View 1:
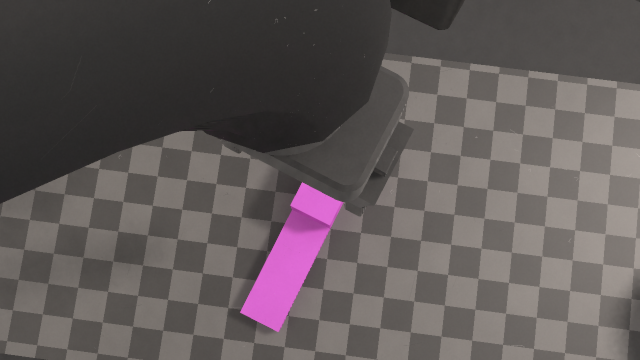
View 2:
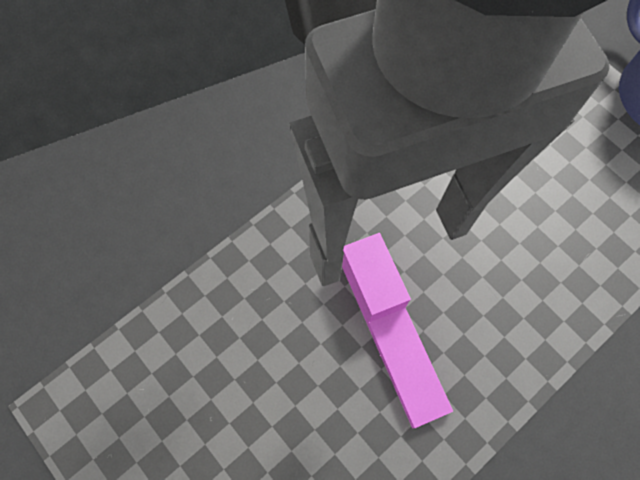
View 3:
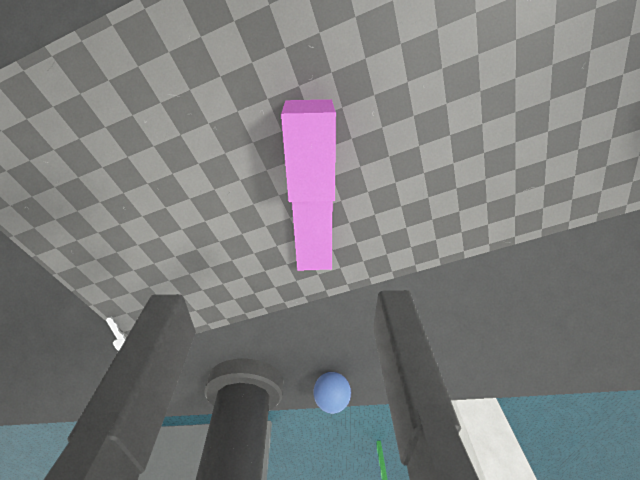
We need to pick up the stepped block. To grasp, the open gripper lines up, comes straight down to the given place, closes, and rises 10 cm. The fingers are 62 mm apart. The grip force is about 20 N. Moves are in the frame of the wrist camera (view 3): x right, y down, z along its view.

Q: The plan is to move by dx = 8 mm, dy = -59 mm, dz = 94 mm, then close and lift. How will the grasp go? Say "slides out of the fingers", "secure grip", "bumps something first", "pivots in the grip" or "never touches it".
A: secure grip
